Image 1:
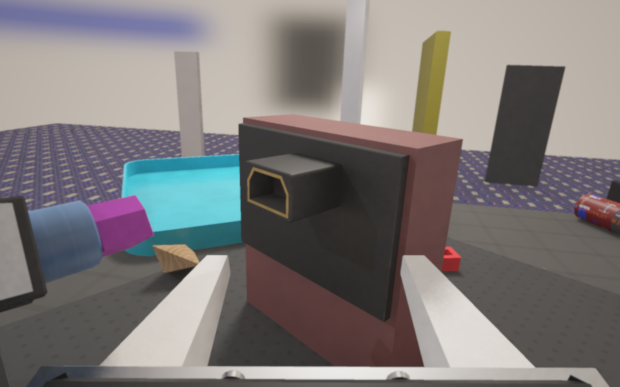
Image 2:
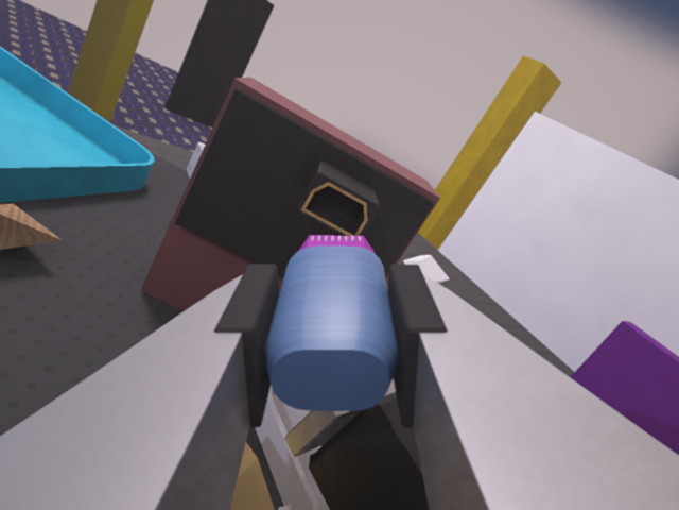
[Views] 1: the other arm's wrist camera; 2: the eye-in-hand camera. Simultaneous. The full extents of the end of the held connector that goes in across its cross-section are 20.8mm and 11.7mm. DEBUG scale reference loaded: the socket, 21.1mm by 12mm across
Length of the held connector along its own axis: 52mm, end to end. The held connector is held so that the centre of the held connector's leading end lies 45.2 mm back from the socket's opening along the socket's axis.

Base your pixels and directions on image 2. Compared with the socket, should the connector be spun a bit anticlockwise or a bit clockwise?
clockwise

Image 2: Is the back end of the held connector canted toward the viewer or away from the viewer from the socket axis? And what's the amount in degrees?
2° away
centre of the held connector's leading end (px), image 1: (135, 221)
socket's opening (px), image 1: (266, 190)
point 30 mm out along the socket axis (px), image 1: (187, 209)
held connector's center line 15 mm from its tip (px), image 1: (73, 239)
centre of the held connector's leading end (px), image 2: (336, 255)
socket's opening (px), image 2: (338, 209)
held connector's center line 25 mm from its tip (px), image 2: (334, 300)
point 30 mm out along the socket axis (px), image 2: (337, 236)
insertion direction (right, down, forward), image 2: [0.01, -0.38, 0.92]
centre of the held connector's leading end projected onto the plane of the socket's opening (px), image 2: (338, 208)
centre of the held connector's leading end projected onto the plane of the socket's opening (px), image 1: (266, 190)
